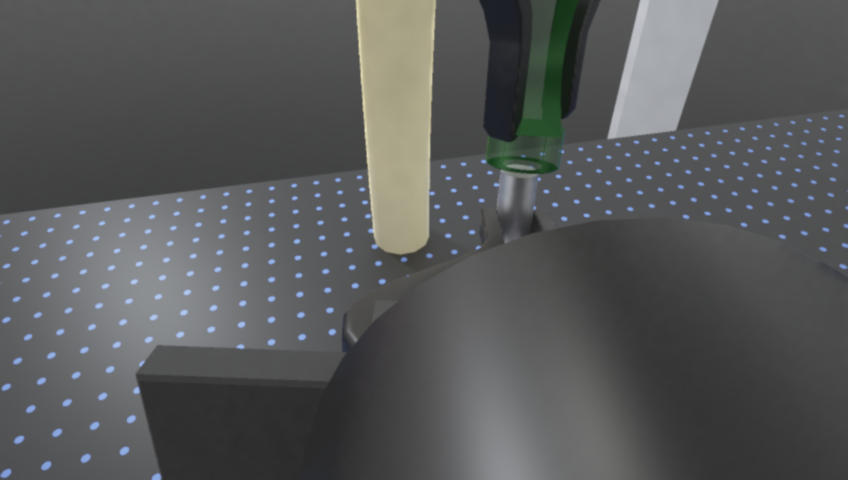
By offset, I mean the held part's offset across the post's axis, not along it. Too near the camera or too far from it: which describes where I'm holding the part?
Too near the camera.

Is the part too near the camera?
Yes

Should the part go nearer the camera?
No

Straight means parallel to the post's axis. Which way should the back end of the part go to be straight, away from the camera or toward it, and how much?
Toward the camera, 5.7 degrees.

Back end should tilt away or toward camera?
toward

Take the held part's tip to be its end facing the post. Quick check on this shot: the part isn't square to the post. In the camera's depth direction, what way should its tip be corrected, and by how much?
Away from the camera, 5.7°
